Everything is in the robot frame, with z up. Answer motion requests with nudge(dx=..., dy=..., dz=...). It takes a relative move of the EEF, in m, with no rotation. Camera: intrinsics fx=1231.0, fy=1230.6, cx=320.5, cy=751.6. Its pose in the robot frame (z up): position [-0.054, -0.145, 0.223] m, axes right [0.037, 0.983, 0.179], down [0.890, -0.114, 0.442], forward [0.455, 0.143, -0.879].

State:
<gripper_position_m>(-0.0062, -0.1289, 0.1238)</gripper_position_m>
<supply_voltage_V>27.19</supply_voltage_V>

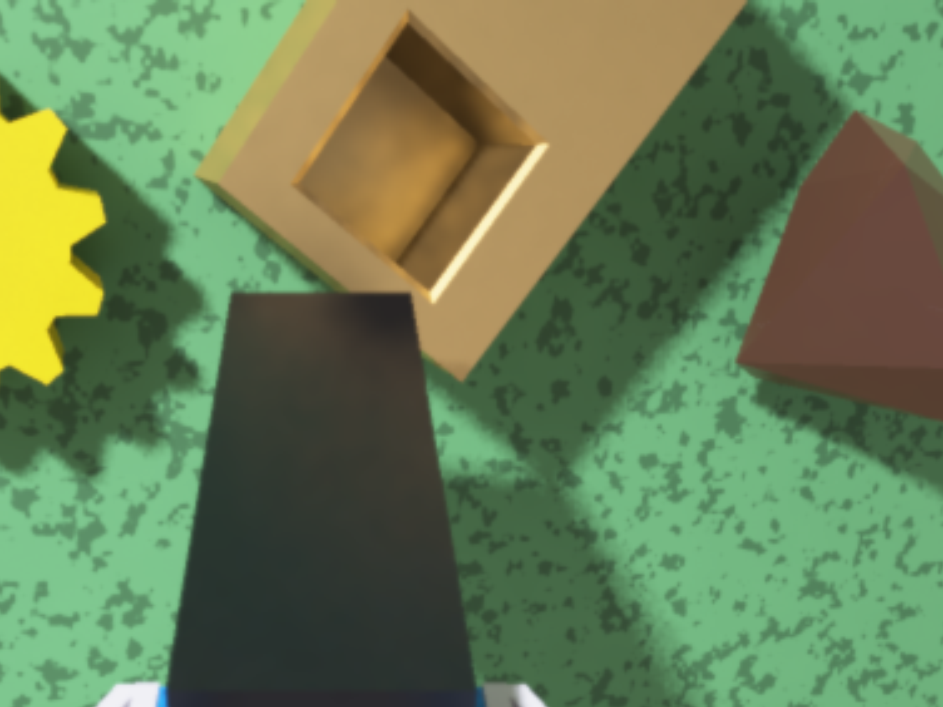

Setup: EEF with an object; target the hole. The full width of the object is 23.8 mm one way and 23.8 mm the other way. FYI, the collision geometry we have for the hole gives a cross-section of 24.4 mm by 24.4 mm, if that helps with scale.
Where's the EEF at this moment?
(-0.0062, -0.1289, 0.1238)
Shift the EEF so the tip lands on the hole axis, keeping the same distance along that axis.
nudge(dx=-0.0260, dy=0.0174, dz=0.0000)
